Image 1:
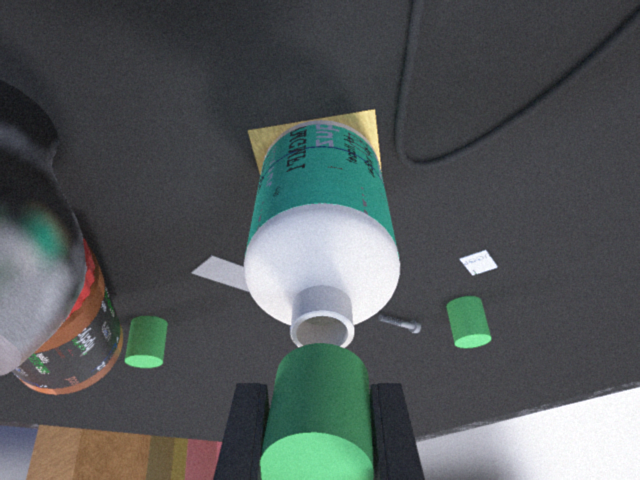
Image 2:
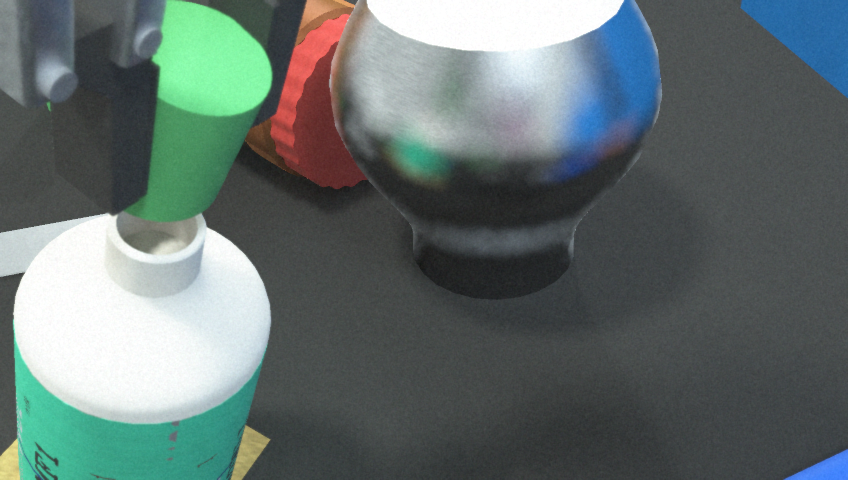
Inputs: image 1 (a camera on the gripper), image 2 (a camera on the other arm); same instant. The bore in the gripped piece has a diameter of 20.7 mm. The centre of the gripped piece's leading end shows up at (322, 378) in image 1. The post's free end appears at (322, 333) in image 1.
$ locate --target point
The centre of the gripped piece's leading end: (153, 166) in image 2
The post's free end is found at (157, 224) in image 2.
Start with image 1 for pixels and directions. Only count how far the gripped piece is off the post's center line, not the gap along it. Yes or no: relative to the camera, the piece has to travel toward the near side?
Yes

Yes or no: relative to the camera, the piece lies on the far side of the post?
Yes

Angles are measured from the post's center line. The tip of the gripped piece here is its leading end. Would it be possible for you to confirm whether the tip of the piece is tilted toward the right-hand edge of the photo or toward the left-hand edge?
It is tilted toward the right-hand edge.

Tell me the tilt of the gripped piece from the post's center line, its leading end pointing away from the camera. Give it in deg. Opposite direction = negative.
+11

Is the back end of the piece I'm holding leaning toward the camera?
Yes.

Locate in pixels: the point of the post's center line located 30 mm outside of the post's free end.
(322, 426)

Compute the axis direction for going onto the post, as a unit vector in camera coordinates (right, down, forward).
[0.00, -0.62, 0.79]

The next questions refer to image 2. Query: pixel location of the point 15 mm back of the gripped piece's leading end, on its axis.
(174, 114)

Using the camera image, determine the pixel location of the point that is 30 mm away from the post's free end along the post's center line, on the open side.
(171, 109)

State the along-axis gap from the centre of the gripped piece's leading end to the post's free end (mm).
13.9

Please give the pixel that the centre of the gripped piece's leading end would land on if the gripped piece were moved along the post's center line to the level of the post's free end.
(147, 217)

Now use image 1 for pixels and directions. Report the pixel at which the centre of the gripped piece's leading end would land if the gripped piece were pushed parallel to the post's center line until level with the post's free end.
(322, 339)

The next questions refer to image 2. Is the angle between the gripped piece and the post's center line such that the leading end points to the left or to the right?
Left
